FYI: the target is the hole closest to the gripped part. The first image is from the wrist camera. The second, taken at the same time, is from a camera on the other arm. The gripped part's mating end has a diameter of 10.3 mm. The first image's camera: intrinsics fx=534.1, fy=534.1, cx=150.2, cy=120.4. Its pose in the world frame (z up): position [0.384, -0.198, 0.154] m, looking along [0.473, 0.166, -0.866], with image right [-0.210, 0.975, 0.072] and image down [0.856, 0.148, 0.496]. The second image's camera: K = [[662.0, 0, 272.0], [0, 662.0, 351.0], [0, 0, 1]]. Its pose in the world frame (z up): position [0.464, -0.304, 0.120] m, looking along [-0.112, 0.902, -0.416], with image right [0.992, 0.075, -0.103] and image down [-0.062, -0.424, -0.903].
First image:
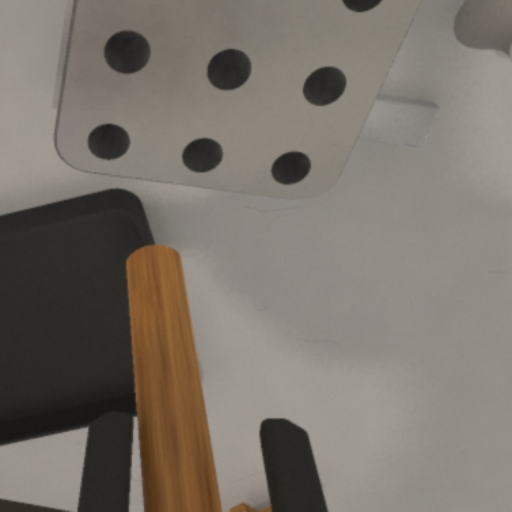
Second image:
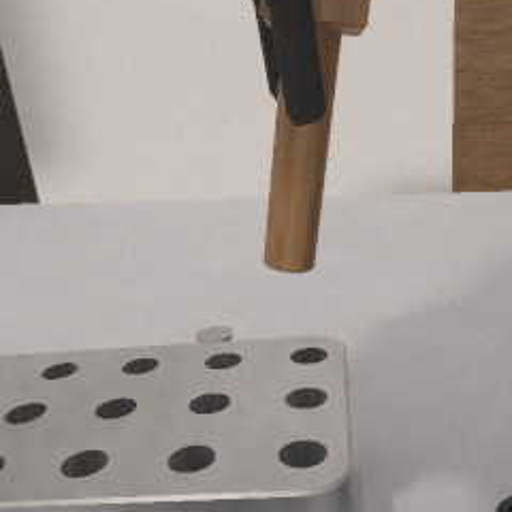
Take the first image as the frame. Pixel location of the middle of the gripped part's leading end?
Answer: (153, 259)

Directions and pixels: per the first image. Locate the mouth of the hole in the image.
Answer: (108, 142)

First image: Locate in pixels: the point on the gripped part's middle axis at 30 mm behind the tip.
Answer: (174, 434)

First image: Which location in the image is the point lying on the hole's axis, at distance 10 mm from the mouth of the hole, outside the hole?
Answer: (108, 165)

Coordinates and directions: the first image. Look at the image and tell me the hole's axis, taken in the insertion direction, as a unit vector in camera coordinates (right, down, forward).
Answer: [-0.07, -0.50, 0.87]

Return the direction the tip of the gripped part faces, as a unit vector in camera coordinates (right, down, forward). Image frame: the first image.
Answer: [-0.10, -0.66, 0.75]

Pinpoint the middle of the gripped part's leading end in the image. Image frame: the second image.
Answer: (288, 266)

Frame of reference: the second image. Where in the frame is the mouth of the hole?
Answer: (302, 453)

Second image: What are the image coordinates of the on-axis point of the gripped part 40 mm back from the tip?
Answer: (311, 48)

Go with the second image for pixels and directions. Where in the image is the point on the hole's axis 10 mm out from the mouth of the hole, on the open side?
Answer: (298, 413)

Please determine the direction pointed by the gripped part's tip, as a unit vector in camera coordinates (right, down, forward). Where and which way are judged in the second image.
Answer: [-0.09, 0.92, 0.37]

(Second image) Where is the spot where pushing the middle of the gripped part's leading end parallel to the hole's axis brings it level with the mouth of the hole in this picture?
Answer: (304, 432)

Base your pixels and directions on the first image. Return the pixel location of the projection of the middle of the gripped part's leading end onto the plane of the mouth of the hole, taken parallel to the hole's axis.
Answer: (141, 147)

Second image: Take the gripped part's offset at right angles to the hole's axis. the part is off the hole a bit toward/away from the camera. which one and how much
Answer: away, 8.3 mm

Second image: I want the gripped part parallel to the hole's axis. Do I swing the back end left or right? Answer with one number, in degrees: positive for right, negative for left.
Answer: -11

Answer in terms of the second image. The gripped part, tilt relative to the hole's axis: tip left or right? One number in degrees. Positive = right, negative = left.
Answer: -11

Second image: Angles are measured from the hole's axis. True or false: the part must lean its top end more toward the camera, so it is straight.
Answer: True
